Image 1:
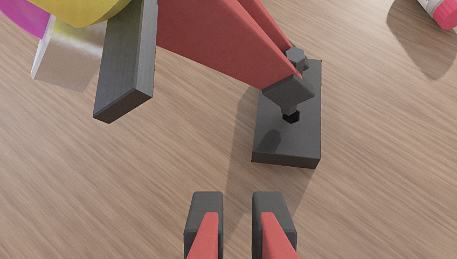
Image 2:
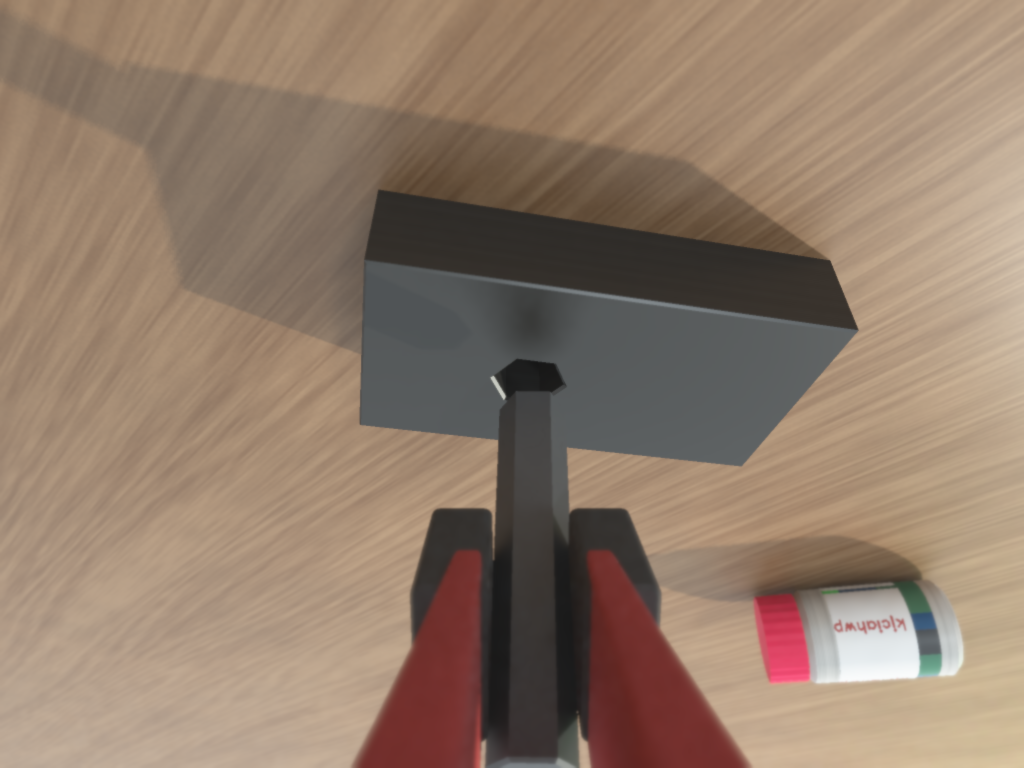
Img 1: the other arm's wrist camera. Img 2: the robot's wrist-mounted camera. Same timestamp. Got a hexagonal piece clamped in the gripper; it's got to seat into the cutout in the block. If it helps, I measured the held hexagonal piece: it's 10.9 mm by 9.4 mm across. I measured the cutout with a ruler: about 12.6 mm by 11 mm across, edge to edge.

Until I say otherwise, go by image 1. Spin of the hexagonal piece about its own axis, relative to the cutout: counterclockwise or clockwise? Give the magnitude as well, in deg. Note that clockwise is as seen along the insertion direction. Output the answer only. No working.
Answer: 11 degrees counterclockwise
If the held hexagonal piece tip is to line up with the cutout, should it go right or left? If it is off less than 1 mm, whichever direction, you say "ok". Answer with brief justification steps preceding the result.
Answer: Leading end at (287, 108), cutout at (291, 115)
Gap along the axis ≈ 7.9 mm
Pushed straight in, it lands at (286, 115)
Its miss has a component of 4.8 px left
Scale that way ≈ 1.53 px/mm
Offset = 4.8 / 1.53 = 3.1 mm
=> Right
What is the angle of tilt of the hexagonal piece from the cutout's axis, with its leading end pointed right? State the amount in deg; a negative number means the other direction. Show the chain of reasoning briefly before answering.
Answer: Leading end at (287, 108)
50 mm back along its center line: (294, 59)
If it were straight, that would be at (300, 57)
The difference has a component of 5.6 px left
At about 1.96 px/mm, that's 5.6 / 1.96 = 2.9 mm
Its back end leans asin(2.9 / 50) = 3° that way, so its leading end points right
=> 3
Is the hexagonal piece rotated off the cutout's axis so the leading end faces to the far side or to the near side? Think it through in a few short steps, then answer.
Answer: If it were straight, the hexagonal piece would be seen about 33° from end-on
It's seen about 31° from end-on
Its back end leans 33 - 31 = 2° to the near side, so its leading end points to the far side
=> Far side
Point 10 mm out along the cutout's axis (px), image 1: (293, 107)
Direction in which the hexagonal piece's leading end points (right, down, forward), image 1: [0.08, 0.45, 0.89]
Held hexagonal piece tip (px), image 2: (532, 408)
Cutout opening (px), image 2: (529, 382)
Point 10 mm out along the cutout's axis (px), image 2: (529, 429)
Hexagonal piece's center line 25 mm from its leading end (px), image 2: (532, 543)
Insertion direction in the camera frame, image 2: [0.01, -0.79, 0.62]
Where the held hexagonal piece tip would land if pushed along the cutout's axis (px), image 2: (531, 370)
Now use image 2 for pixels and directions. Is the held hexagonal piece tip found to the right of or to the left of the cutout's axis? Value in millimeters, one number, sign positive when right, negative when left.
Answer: 0.5
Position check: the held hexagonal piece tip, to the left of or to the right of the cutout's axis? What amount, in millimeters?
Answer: 0.5 mm right
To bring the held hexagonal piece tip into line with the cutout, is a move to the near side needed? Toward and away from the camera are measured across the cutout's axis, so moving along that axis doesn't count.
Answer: No
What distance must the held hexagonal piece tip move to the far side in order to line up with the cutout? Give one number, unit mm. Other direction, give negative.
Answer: 3.2
